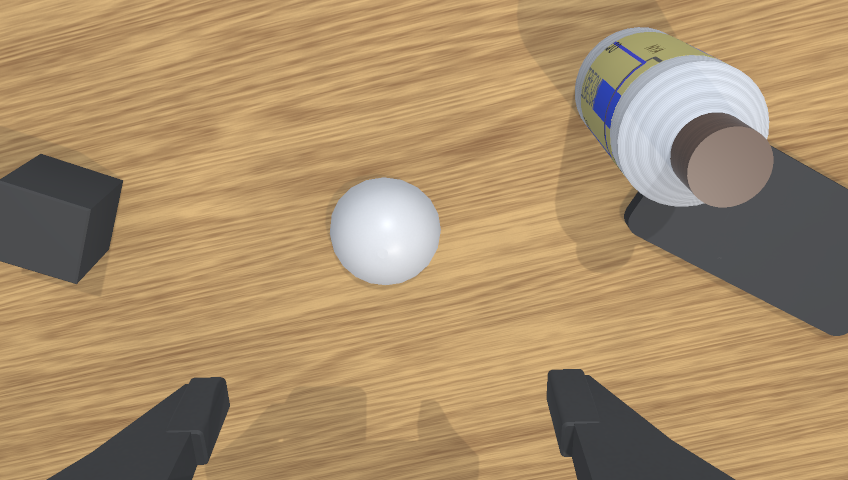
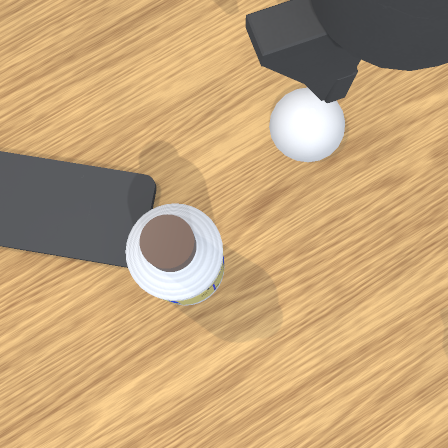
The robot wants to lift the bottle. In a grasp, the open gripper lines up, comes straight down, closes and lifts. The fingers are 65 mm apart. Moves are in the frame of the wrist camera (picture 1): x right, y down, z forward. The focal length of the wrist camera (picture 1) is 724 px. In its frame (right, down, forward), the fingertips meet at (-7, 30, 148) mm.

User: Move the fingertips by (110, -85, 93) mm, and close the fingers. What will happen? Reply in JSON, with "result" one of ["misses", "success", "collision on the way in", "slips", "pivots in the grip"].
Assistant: {"result": "misses"}

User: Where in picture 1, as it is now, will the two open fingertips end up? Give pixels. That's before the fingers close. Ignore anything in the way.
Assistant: (633, 77) and (830, 72)

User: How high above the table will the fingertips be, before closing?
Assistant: 105 mm
